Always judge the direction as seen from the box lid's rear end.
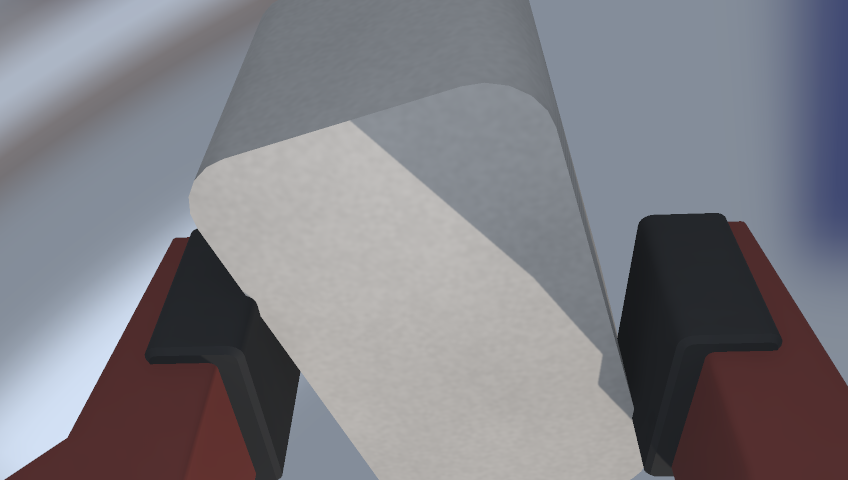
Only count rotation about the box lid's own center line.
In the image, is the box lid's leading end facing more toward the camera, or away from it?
Away
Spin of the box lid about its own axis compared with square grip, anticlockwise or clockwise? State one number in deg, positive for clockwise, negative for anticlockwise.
-17
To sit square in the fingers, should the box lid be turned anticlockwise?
No
